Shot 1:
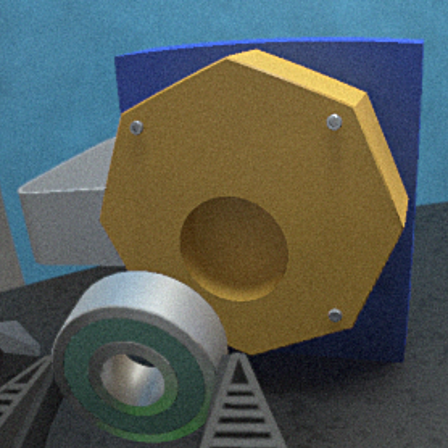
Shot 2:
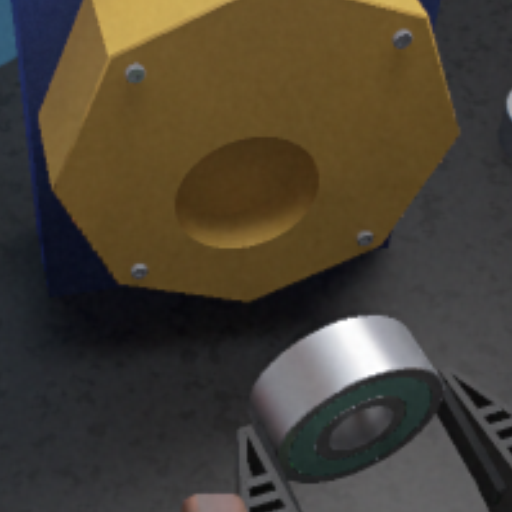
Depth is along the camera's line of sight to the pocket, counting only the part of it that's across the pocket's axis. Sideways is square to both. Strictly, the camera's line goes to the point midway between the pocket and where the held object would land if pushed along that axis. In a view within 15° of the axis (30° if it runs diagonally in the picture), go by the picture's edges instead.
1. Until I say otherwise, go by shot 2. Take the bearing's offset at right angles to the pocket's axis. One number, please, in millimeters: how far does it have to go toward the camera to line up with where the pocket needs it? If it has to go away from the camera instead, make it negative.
-5.4 mm
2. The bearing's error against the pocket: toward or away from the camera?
Toward
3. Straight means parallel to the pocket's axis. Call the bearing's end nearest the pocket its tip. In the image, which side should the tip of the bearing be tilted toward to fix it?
Right
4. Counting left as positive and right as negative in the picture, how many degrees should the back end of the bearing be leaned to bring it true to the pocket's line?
8°
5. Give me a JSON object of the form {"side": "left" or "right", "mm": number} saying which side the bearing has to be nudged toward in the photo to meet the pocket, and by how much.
{"side": "left", "mm": 2.8}
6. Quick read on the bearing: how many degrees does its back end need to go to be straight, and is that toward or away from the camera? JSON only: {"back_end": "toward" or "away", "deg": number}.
{"back_end": "toward", "deg": 6}
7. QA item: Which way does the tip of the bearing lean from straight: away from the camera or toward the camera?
The tip leans 6° toward the camera.
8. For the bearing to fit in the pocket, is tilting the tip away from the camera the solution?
Yes
